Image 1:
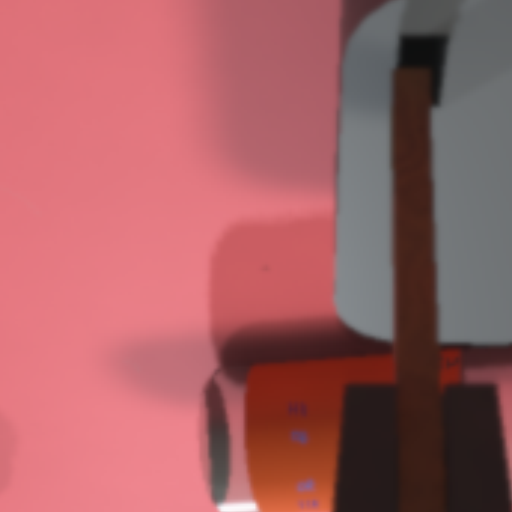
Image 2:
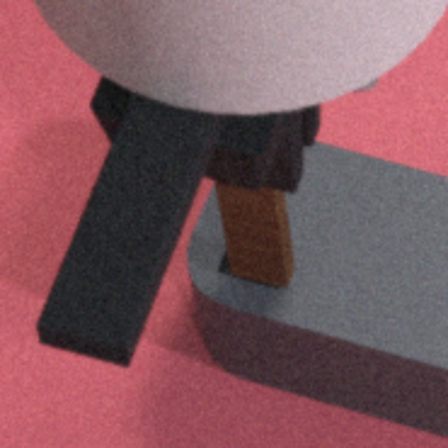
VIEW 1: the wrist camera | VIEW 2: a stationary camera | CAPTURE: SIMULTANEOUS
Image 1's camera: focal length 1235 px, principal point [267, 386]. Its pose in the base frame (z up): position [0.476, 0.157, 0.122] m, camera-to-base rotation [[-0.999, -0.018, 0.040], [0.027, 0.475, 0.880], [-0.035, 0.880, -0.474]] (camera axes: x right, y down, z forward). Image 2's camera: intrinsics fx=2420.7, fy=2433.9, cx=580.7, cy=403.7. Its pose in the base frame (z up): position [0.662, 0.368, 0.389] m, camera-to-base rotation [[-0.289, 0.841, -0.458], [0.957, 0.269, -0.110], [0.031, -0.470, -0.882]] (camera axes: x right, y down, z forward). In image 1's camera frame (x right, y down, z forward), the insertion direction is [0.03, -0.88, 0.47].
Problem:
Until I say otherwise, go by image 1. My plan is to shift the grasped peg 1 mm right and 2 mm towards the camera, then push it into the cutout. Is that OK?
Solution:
No. Twist the grasped peg 3° clockwise, as seen from its rear end. Then make that move, and push it straight in.
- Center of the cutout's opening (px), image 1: [420, 72]
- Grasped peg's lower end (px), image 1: [409, 100]
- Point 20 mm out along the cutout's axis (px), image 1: [424, 219]
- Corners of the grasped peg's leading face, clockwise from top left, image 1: [391, 68], [429, 67], [425, 130], [390, 131]
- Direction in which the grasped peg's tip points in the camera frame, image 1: [0.03, -0.88, 0.47]
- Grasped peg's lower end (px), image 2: [263, 271]
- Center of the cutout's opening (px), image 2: [252, 268]
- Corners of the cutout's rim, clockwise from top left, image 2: [227, 246], [289, 264], [278, 289], [216, 272]
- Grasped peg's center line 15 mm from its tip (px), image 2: [255, 224]
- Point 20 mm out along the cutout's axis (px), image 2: [242, 205]
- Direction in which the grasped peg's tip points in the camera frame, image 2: [-0.03, 0.47, 0.88]
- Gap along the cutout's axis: 2 mm
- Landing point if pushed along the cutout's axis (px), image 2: [264, 277]
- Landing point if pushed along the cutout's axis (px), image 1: [408, 87]
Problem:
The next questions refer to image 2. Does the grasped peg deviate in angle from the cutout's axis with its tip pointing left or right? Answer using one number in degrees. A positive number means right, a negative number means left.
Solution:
0
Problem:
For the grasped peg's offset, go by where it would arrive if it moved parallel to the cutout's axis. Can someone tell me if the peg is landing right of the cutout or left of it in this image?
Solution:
It's landing right of it.
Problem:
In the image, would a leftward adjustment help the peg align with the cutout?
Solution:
Yes
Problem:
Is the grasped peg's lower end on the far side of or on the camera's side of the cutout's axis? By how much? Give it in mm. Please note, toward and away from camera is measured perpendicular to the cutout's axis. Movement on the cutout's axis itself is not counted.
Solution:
2 mm to the camera's side
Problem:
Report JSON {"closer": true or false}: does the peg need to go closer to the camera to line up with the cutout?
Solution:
{"closer": false}
